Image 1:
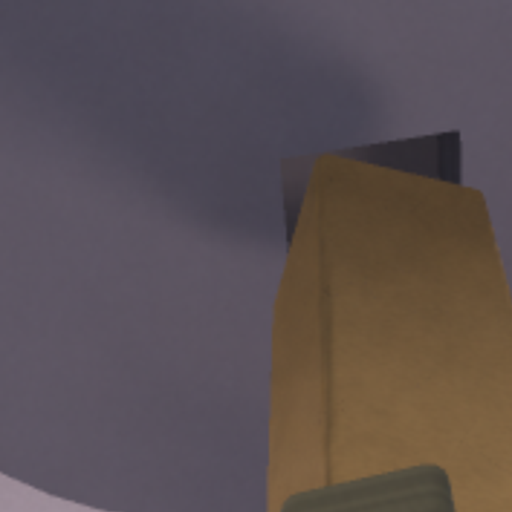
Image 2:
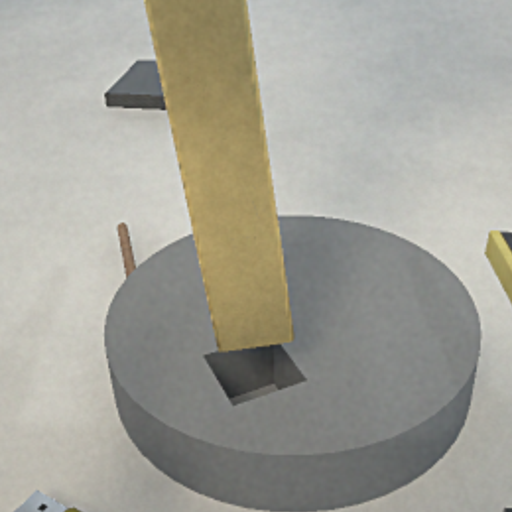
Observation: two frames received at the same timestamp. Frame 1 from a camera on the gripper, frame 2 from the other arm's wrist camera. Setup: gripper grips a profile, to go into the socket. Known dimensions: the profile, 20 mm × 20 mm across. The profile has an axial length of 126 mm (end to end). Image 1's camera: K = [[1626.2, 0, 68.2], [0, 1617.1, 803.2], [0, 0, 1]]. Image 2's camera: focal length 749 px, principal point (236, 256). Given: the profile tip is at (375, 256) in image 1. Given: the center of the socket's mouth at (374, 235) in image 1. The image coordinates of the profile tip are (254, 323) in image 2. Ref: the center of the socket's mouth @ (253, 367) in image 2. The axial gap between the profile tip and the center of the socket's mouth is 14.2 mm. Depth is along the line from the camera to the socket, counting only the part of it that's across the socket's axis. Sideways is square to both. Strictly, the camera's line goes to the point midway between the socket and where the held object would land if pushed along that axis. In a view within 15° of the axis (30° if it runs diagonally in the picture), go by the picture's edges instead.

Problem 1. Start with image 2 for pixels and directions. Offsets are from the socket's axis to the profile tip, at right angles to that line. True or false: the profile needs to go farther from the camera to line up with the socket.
False
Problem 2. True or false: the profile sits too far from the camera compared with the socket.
True
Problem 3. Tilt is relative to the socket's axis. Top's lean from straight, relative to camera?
3° away from the camera.
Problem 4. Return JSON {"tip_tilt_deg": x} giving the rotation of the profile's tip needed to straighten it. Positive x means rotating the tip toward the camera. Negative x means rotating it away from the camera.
{"tip_tilt_deg": -3}
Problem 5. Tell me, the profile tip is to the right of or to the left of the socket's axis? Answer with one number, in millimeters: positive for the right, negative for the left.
0.6
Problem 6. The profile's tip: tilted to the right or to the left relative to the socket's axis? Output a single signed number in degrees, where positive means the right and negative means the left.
6
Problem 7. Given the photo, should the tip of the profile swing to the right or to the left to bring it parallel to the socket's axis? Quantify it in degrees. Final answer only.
6 deg left
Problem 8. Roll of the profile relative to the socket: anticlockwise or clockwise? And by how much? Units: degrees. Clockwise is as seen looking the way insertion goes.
21 deg clockwise
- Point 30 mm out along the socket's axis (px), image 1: (406, 304)
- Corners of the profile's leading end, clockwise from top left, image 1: (317, 151), (488, 191), (430, 354), (270, 317)
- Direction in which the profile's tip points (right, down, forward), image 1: [0.11, -0.62, 0.78]
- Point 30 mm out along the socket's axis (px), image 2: (249, 279)
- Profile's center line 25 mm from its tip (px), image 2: (240, 243)
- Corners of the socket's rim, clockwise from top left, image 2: (202, 355), (272, 333), (307, 380), (232, 406)
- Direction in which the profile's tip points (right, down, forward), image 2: [0.15, 0.84, 0.52]
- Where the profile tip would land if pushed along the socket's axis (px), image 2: (256, 363)
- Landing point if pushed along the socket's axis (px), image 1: (362, 226)
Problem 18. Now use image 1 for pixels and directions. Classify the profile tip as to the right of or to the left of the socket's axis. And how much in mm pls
0.9 mm left
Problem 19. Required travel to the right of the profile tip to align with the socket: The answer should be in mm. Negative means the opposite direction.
0.9
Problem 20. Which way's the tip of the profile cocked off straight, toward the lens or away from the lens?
Toward
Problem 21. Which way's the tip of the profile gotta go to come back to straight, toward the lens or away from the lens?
Away
